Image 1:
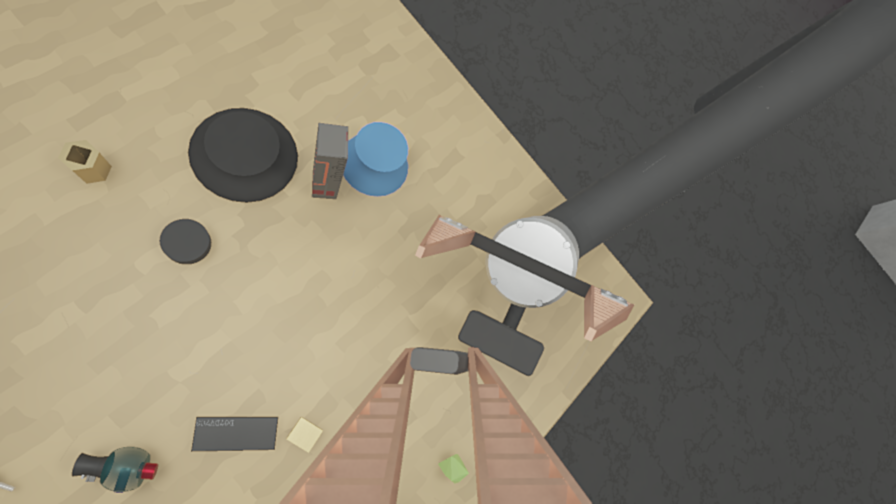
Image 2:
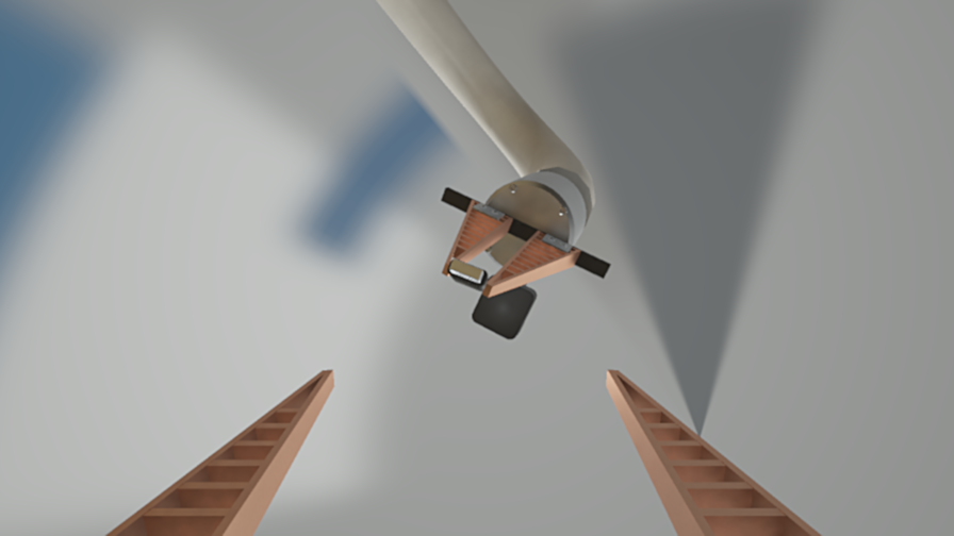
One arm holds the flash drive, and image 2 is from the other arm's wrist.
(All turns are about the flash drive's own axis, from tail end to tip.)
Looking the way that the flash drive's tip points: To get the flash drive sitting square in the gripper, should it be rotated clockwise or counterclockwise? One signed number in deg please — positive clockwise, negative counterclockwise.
-6
